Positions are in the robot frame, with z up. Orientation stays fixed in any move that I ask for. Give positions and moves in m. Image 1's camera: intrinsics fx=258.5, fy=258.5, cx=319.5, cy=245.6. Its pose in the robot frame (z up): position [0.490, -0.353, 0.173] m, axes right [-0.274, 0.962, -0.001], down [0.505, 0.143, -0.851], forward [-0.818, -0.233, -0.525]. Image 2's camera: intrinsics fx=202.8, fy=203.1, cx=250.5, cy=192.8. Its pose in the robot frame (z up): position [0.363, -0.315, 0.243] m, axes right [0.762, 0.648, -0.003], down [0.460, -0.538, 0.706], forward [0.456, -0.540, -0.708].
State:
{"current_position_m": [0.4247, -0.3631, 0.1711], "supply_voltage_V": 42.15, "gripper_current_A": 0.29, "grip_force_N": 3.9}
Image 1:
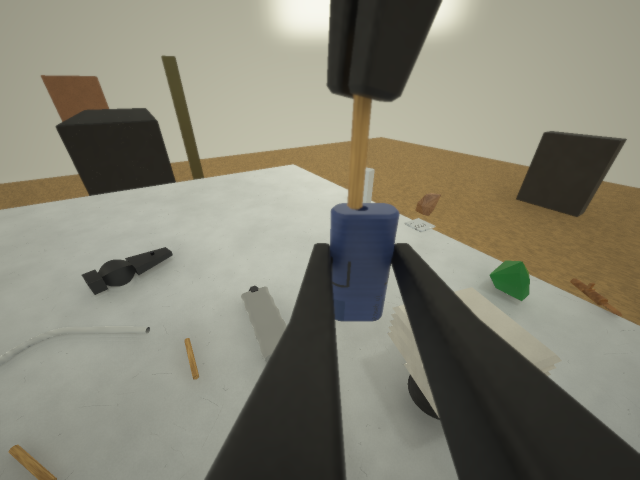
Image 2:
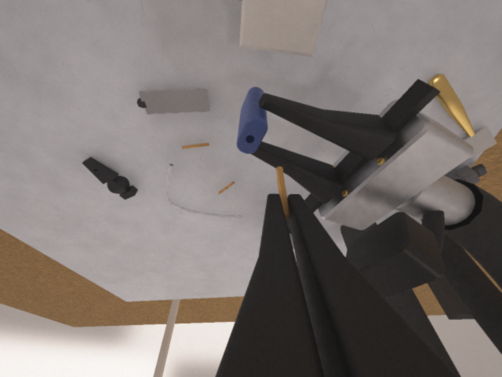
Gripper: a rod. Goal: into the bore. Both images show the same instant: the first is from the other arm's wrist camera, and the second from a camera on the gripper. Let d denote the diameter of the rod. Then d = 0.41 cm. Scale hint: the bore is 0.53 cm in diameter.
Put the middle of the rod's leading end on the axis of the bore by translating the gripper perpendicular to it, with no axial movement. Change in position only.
[-0.0227, -0.0008, -0.0003]

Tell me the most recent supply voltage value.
42.15 V

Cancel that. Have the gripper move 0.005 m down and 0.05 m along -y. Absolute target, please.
[0.4247, -0.4131, 0.1661]
